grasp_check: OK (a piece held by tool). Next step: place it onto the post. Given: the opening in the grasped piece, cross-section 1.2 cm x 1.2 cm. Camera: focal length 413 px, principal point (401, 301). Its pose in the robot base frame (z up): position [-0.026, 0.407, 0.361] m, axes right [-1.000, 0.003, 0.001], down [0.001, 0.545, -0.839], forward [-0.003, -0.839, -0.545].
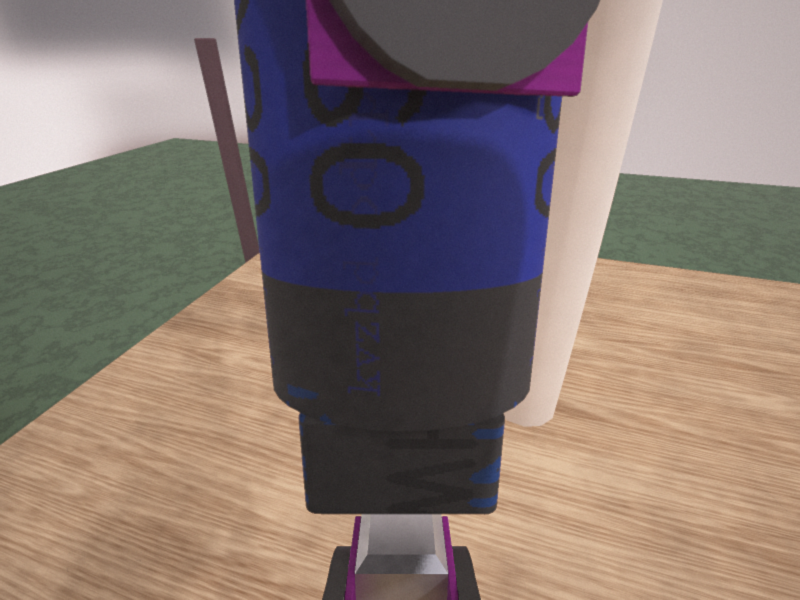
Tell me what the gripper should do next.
It's lined up and straight, so slide it straight on.
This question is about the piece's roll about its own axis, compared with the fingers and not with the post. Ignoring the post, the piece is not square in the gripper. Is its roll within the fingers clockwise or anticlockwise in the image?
Clockwise
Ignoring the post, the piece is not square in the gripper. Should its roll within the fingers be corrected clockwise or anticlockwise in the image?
Anticlockwise
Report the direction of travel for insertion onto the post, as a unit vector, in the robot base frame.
[0.00, 0.27, -0.96]
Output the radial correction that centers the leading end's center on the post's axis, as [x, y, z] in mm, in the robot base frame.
[0.0, 0.2, 0.0]
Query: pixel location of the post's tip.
(401, 526)
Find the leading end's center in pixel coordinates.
(401, 452)
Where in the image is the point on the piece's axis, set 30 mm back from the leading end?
(402, 207)
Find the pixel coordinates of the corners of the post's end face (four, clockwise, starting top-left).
(372, 502), (431, 502), (435, 554), (367, 554)
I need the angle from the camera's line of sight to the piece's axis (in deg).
52°
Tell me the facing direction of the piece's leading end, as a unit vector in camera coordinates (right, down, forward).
[0.00, 0.95, 0.30]
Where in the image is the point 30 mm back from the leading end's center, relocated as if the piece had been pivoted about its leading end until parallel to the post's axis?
(401, 207)
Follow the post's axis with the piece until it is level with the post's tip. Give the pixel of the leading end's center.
(401, 525)
